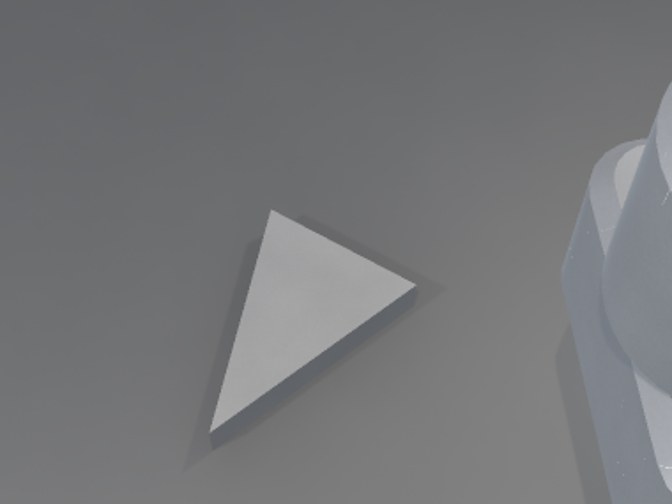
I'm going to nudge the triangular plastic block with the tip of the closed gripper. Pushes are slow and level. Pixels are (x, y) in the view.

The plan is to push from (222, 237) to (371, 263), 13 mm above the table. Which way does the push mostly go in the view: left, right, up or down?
right

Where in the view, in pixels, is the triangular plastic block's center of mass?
(301, 315)

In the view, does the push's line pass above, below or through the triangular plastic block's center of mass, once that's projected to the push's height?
Above it

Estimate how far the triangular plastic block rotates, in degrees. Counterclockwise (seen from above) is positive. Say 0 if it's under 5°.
-51
